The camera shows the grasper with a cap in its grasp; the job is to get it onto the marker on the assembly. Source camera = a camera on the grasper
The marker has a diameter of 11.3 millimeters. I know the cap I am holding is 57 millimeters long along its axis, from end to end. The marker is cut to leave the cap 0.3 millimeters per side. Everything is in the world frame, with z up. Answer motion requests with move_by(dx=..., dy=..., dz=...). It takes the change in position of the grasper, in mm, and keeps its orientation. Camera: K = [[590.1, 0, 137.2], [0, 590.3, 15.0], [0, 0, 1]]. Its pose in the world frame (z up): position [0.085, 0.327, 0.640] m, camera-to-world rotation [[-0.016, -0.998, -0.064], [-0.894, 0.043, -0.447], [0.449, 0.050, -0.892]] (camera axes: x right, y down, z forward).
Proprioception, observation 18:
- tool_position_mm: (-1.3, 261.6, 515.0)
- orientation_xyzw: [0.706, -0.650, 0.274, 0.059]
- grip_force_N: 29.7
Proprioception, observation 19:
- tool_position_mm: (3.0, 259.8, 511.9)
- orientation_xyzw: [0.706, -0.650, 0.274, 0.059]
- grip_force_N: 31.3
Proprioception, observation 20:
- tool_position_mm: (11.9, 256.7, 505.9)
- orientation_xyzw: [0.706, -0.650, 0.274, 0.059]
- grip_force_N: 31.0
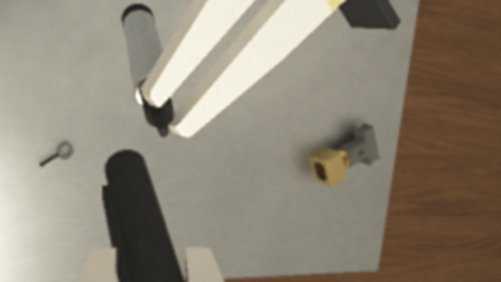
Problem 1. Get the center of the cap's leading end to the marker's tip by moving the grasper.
move_by(dx=11.7, dy=-10.8, dz=7.5)
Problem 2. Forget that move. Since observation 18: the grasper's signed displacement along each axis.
(13.2, -4.9, -9.1)
